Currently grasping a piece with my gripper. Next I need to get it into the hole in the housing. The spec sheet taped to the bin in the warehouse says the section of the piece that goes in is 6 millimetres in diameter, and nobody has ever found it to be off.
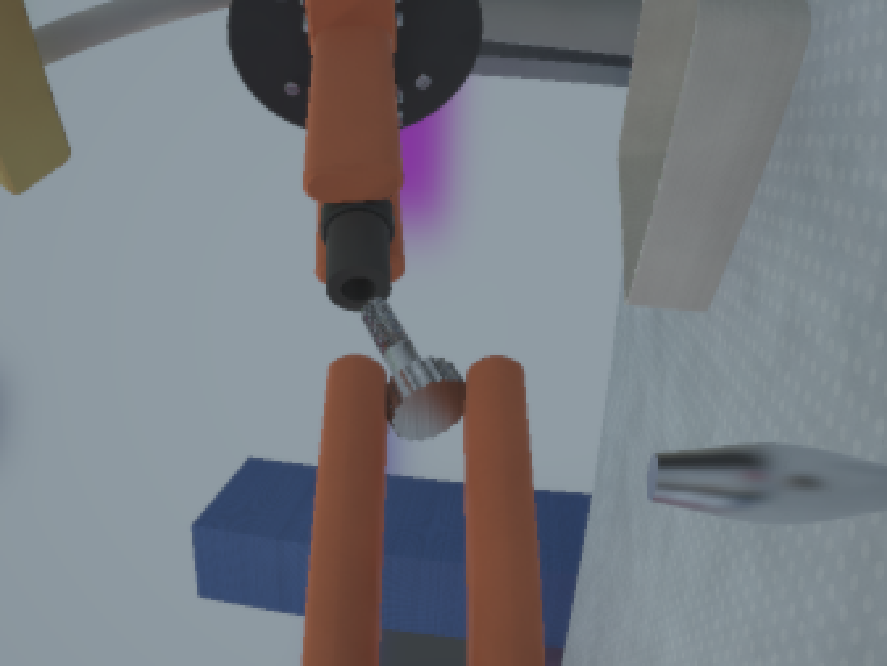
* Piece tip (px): (374, 310)
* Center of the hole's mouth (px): (358, 289)
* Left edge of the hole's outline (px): (341, 290)
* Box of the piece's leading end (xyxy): [360, 298, 388, 322]
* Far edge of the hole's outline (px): (359, 301)
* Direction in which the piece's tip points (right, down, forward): [-0.39, -0.62, 0.68]
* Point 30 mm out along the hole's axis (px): (362, 416)
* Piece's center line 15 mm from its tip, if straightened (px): (377, 373)
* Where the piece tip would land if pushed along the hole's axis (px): (373, 284)

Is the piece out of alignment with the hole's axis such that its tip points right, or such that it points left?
Left

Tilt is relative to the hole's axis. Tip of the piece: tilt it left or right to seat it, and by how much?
Right by 18.5°

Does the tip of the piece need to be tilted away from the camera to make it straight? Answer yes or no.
no

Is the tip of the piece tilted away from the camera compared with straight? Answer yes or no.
yes

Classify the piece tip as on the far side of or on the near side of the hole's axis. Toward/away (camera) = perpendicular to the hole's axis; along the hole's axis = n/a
Near side

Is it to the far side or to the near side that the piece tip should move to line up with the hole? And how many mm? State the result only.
Far side, 1 mm
